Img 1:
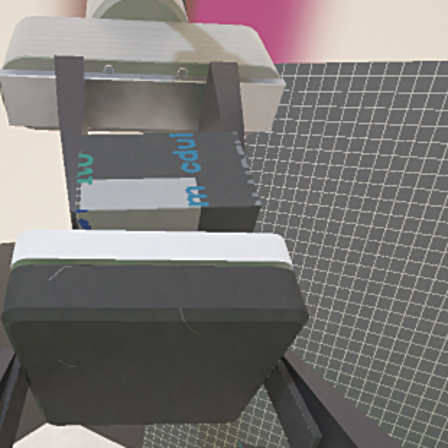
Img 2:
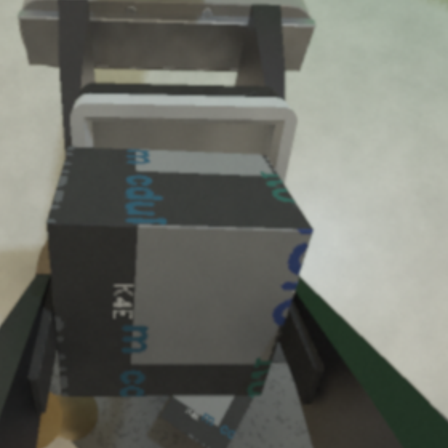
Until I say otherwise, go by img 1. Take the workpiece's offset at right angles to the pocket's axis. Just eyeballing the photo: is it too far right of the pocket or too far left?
It's too far right.
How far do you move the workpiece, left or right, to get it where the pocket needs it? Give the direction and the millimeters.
6.5 mm left
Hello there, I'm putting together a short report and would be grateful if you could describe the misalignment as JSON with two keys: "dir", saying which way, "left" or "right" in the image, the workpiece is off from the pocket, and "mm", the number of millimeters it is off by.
{"dir": "right", "mm": 6.5}
